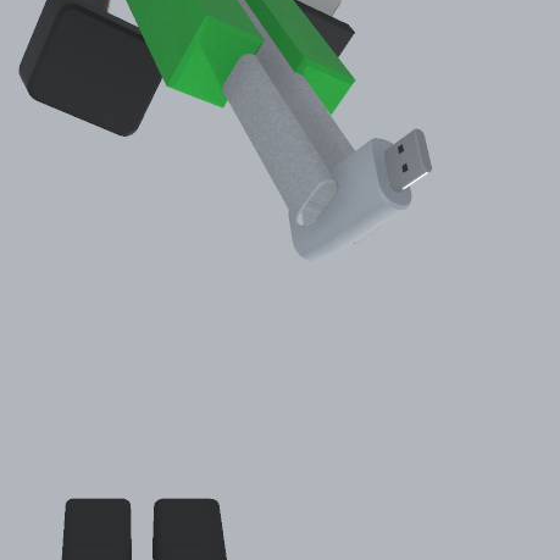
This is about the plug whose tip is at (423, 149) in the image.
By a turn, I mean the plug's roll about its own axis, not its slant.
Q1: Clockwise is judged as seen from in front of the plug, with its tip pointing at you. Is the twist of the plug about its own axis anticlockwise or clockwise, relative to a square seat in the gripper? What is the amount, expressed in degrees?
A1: anticlockwise, 4°
